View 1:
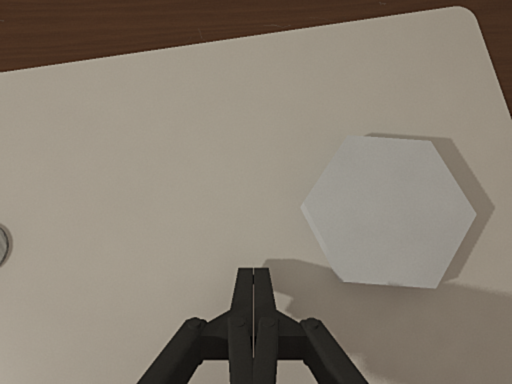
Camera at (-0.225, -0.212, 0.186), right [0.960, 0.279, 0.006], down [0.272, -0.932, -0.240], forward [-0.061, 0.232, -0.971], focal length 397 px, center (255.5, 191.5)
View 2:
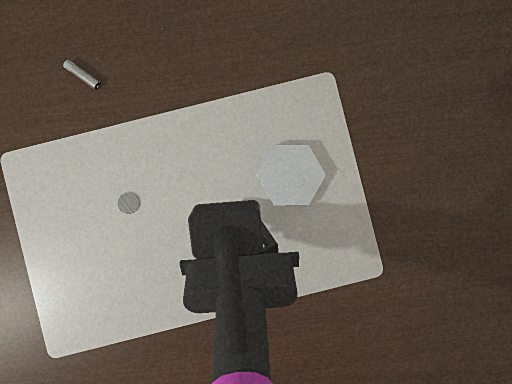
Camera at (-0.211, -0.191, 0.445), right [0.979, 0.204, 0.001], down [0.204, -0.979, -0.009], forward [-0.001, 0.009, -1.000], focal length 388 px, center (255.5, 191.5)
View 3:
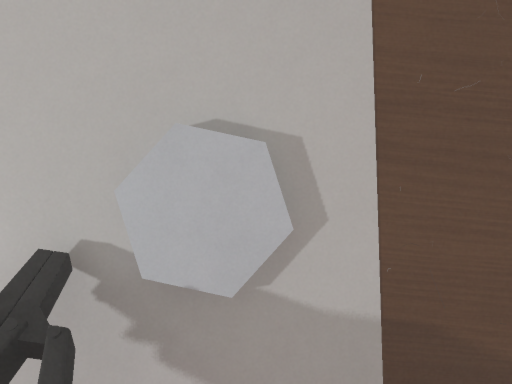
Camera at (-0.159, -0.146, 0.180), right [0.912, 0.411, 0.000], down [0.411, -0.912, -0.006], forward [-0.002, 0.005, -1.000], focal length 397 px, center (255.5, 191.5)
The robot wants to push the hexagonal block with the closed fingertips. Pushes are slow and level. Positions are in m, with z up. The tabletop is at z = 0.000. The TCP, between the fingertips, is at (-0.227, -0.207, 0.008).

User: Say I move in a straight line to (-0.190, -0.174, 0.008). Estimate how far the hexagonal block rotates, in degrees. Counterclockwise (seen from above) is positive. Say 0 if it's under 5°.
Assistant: 0

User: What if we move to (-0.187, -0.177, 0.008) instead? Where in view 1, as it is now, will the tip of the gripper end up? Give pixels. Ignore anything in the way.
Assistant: (356, 236)
